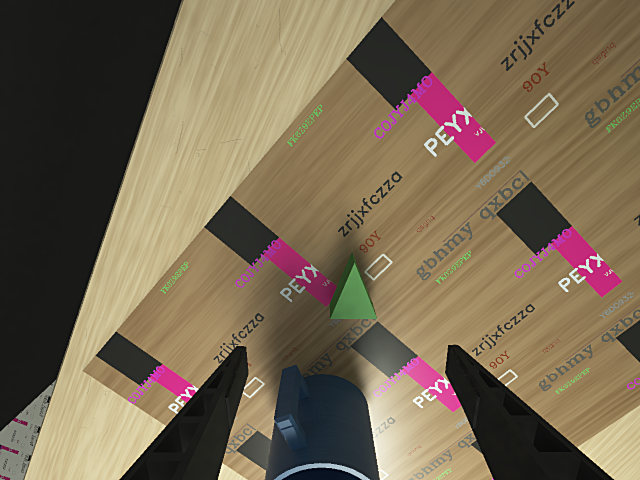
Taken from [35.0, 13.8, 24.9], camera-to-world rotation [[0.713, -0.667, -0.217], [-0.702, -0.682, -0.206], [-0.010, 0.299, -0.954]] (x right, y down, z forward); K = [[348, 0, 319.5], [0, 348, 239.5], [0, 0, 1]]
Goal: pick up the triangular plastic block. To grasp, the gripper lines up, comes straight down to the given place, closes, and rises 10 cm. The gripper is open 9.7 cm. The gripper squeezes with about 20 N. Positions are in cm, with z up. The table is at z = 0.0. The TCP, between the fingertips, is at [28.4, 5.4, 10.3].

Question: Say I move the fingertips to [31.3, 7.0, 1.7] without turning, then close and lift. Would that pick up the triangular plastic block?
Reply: No

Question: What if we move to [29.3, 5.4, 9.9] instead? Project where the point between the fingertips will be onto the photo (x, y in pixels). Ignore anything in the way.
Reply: [359, 343]

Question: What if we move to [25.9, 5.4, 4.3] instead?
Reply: [314, 324]
